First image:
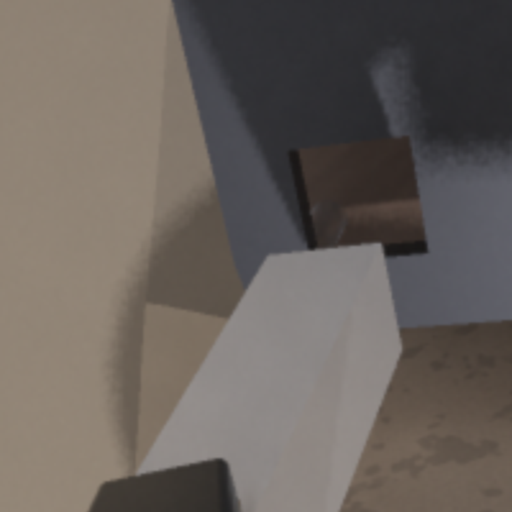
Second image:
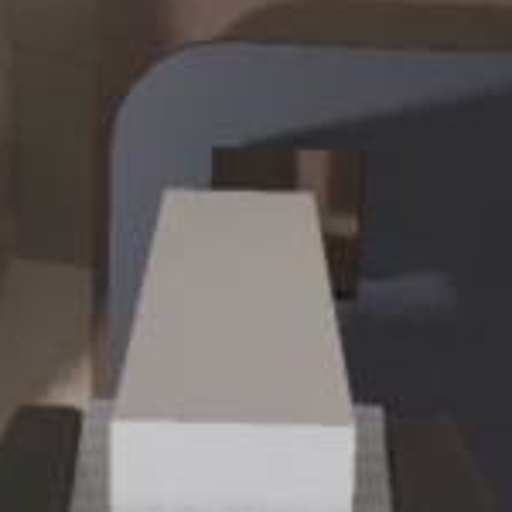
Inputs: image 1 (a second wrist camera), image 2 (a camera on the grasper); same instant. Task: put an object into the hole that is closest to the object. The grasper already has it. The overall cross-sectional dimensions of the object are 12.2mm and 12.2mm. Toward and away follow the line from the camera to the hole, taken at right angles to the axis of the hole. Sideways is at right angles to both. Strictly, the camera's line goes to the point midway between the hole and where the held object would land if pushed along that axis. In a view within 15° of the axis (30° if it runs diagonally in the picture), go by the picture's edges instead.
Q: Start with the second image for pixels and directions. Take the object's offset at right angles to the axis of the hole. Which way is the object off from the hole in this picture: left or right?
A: left
